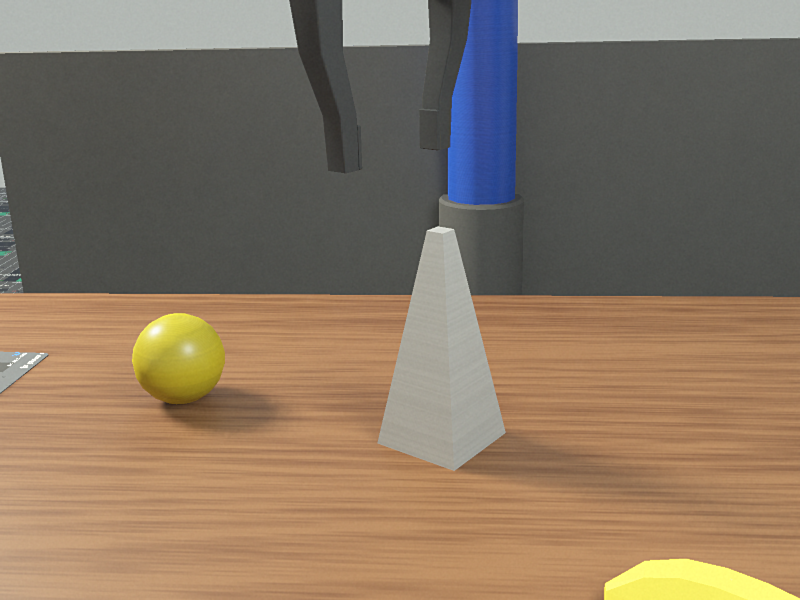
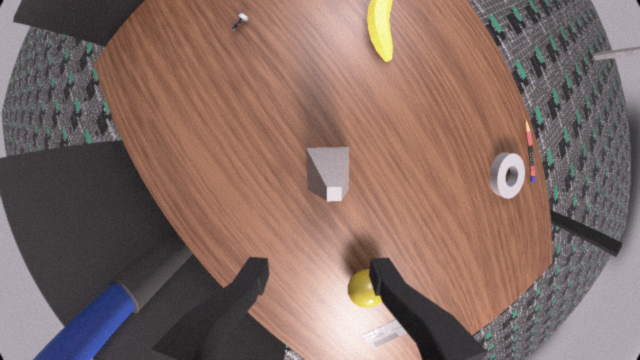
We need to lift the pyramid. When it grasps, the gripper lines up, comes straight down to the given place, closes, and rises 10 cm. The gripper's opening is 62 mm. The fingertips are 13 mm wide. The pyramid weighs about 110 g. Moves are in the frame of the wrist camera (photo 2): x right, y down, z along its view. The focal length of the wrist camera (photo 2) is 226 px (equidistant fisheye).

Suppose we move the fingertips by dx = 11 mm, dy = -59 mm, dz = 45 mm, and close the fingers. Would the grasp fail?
No
